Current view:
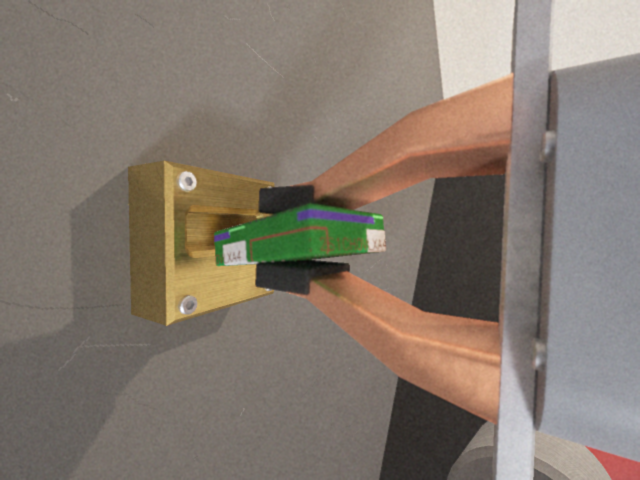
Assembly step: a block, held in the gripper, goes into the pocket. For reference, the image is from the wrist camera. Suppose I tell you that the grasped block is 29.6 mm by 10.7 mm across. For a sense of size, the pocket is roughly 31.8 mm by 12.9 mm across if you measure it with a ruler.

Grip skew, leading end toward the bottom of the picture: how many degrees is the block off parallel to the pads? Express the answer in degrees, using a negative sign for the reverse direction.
9
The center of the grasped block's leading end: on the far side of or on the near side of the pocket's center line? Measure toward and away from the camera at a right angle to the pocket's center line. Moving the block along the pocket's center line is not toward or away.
Far side
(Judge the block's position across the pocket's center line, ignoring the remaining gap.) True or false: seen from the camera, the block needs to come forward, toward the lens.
True
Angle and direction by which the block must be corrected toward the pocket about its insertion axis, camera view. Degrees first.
3° counterclockwise
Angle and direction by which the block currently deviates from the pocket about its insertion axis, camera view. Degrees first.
3° clockwise
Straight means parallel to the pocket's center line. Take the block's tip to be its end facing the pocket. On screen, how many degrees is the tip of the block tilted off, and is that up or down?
9°, down
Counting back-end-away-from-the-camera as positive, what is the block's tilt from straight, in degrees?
-12 degrees
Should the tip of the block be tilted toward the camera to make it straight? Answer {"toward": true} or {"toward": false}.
{"toward": true}
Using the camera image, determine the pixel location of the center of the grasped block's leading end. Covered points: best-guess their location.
[255, 248]
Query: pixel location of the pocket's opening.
[230, 231]
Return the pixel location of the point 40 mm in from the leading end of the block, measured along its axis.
[347, 231]
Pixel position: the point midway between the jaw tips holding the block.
[284, 238]
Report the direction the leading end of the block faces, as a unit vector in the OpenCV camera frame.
[-0.73, 0.13, 0.67]
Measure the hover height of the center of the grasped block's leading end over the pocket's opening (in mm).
11.5 mm
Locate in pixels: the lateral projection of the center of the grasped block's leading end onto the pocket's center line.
[253, 231]
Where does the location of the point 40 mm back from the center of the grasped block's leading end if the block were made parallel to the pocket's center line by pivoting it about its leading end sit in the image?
[364, 256]
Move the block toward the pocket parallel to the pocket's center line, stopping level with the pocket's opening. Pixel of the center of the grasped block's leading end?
[231, 246]
